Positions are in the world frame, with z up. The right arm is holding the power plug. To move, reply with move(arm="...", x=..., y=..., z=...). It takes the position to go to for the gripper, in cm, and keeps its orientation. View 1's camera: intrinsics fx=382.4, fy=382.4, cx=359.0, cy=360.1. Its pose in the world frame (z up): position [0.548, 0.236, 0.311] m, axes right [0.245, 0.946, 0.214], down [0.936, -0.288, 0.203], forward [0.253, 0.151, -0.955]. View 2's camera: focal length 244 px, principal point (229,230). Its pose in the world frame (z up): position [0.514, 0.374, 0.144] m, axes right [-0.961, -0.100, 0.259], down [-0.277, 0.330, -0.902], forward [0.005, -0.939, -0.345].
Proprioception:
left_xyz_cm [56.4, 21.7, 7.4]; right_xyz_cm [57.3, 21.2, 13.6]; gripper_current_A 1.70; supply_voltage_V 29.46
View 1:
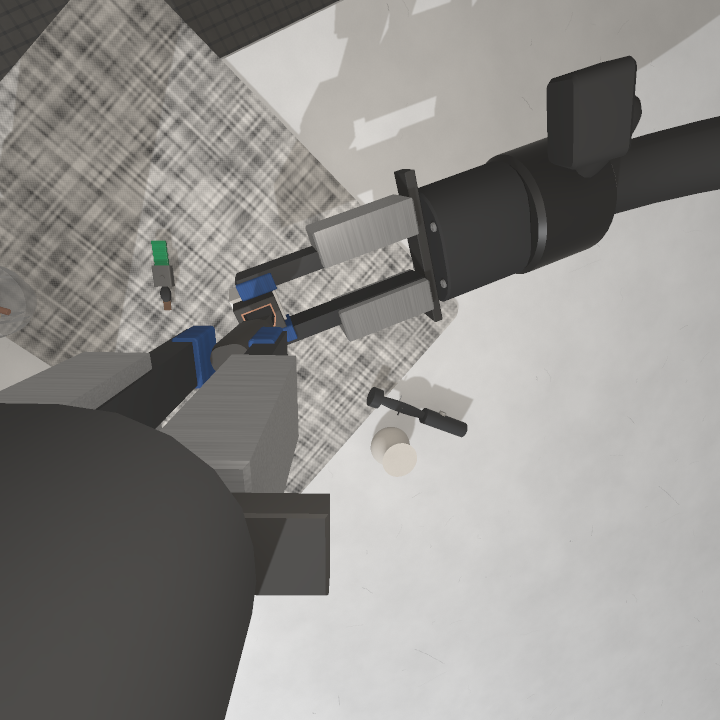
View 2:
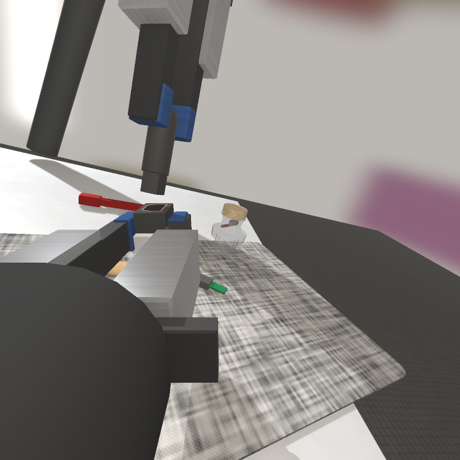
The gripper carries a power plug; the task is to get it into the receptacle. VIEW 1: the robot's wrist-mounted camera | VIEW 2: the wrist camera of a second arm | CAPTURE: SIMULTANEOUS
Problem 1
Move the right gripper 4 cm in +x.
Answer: move(arm="right", x=61.3, y=21.2, z=13.6)
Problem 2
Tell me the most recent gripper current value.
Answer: 1.70 A
